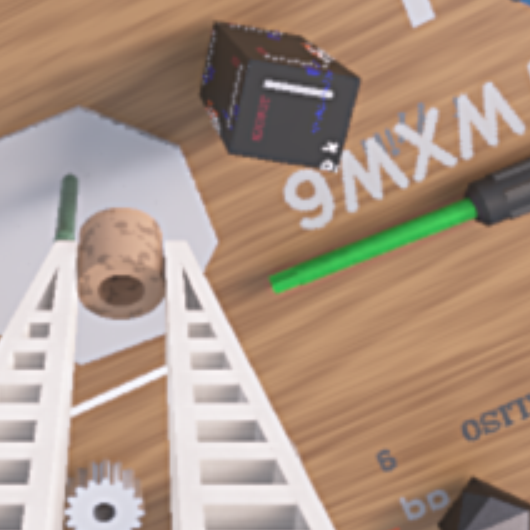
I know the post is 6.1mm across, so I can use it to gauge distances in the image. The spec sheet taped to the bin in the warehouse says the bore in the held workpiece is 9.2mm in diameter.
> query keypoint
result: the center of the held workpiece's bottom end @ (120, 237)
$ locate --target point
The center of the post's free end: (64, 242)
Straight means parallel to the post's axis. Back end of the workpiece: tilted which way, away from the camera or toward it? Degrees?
Away from the camera, 23°

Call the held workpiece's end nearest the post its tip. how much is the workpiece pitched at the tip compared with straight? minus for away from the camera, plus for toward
+23°

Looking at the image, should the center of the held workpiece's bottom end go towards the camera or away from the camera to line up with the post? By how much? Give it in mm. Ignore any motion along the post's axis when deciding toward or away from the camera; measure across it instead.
29 mm away

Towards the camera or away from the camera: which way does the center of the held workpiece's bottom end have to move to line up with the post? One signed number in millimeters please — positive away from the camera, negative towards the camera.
+29

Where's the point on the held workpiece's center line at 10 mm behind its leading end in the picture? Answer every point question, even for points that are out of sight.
(121, 272)

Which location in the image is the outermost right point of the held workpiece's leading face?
(162, 238)

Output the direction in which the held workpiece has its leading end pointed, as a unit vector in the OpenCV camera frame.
[-0.03, -0.66, 0.75]

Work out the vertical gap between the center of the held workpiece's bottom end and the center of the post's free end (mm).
70

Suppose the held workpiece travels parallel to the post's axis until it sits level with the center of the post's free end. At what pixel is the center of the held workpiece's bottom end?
(114, 146)

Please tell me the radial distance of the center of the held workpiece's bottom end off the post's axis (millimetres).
32

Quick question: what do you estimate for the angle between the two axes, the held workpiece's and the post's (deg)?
23
